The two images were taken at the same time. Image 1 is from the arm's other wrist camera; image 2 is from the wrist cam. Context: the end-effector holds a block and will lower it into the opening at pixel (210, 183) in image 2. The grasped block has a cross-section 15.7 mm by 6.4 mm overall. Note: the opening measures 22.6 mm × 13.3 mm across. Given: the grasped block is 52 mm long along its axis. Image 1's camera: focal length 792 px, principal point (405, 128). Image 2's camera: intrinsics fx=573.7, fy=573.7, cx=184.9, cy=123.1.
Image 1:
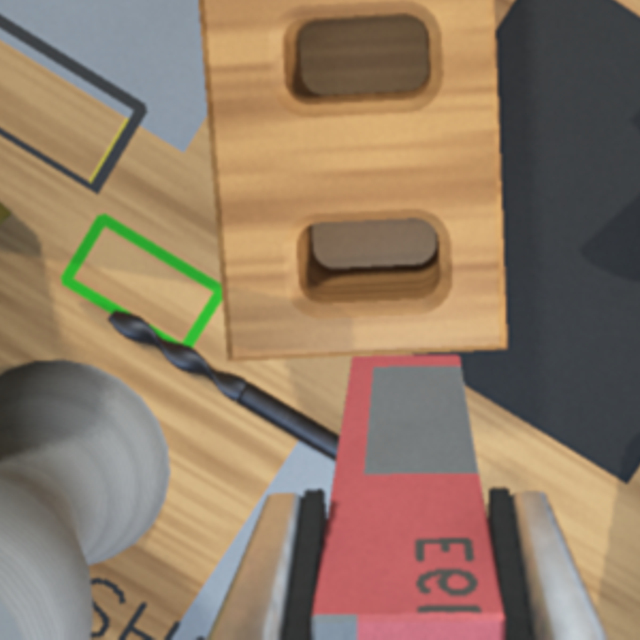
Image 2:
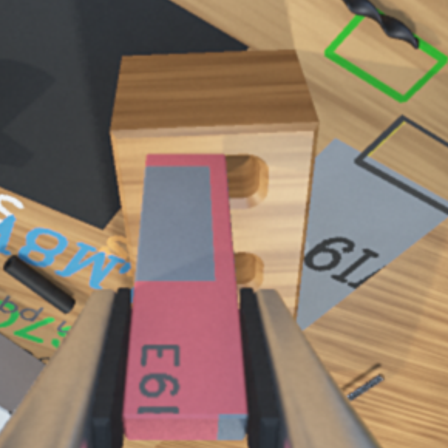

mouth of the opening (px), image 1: (367, 264)
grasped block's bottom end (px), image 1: (405, 375)
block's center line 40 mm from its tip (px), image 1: (407, 555)
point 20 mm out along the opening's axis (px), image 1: (359, 308)
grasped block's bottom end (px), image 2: (185, 165)
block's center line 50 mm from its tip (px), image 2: (185, 413)
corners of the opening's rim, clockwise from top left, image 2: (159, 163), (261, 159), (259, 203), (163, 206)
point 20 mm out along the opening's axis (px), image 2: (215, 251)
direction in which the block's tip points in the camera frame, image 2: [0.00, -0.59, 0.81]
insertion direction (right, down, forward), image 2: [-0.01, -0.59, 0.81]
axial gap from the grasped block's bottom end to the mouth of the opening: 9.6 mm
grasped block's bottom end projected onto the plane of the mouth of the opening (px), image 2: (185, 135)
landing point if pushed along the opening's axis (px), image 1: (405, 349)
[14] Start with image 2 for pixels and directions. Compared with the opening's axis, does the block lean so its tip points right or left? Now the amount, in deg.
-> right, 1°
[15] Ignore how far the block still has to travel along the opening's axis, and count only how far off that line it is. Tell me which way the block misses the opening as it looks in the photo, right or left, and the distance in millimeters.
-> Left, 5.2 millimeters
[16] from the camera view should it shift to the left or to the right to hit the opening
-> to the right
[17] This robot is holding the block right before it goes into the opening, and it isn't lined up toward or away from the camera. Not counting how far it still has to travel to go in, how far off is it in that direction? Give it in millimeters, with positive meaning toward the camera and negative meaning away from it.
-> +14.1 mm
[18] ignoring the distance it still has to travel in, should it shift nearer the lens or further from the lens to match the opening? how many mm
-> further from the lens, 14.1 mm
